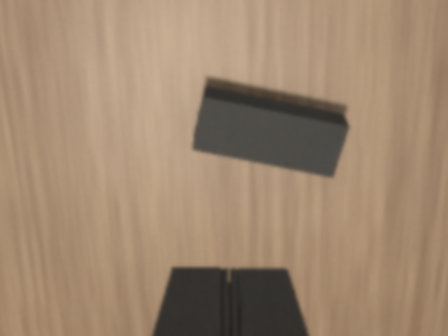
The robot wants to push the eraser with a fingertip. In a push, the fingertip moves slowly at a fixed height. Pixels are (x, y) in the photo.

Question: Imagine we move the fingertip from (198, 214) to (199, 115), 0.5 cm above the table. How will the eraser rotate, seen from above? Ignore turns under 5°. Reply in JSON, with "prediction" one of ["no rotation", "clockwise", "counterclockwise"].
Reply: {"prediction": "clockwise"}
